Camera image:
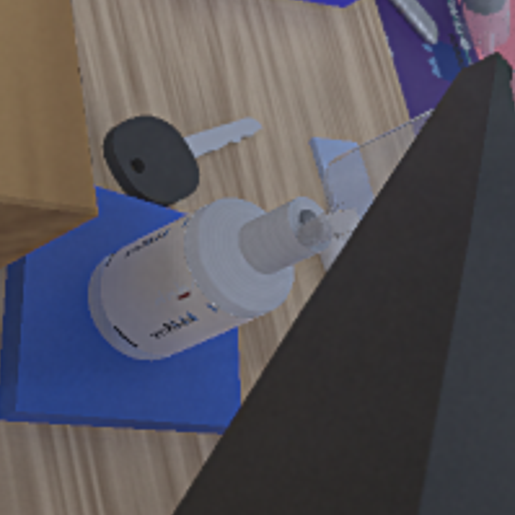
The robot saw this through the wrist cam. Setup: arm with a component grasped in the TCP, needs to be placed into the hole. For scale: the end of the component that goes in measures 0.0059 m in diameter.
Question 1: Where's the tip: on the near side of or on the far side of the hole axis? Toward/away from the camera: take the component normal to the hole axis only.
Near side
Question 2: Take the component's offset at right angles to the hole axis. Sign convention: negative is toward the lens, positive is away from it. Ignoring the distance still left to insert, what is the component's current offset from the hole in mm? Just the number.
-3.7
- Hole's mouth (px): (310,224)
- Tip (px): (305,236)
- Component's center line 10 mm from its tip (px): (344,218)
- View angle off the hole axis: 53°
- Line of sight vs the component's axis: 51°
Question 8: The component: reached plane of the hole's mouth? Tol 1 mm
Yes
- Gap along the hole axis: 0.4 mm
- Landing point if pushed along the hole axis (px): (303,236)
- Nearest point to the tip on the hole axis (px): (312,223)
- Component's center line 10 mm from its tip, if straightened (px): (344,217)
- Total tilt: 1°
